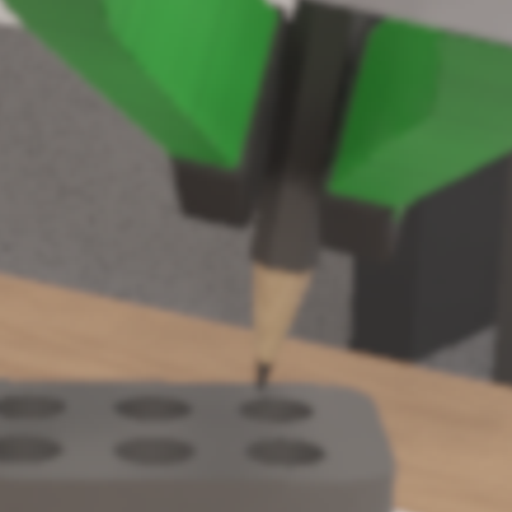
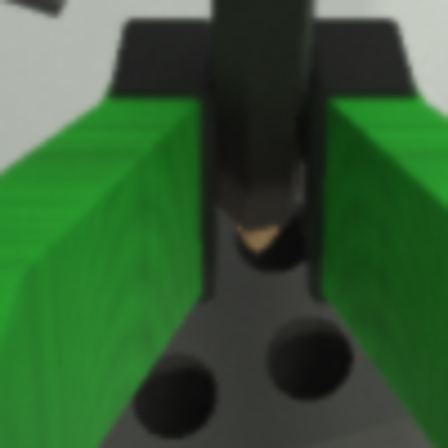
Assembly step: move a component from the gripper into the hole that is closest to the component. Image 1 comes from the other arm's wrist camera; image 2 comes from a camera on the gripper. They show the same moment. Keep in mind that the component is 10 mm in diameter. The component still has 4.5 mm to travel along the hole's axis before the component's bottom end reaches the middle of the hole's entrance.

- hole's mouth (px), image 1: (276, 410)
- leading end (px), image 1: (259, 389)
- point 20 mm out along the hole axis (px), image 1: (280, 279)
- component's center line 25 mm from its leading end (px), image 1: (289, 225)
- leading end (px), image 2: (257, 251)
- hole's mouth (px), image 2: (275, 234)
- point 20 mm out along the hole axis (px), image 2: (254, 173)
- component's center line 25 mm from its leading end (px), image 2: (259, 178)
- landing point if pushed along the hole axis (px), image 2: (261, 263)
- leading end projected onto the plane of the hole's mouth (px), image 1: (258, 417)
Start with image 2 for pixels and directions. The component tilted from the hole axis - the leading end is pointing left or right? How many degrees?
8 degrees left
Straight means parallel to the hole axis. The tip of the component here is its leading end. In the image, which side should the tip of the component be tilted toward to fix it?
Right
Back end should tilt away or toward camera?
away
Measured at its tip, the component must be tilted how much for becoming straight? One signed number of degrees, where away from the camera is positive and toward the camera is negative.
-4°
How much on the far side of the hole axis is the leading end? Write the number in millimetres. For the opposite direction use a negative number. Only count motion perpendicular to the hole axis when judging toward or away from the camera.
-3.4
